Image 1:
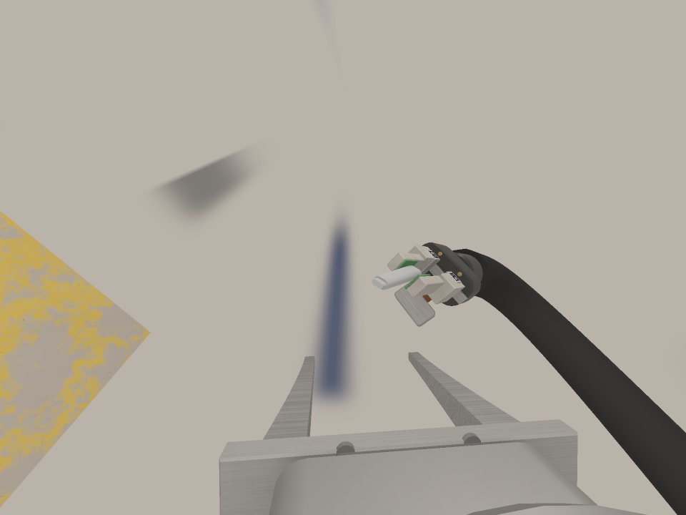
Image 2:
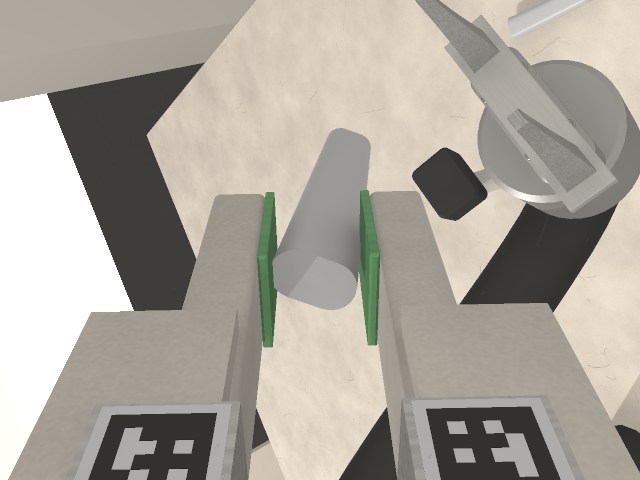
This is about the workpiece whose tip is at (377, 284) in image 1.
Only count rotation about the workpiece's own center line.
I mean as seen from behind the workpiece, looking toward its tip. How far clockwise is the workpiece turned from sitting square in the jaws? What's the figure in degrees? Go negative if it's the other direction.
18.8
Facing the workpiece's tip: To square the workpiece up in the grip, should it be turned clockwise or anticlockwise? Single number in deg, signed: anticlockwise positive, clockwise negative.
-18.8
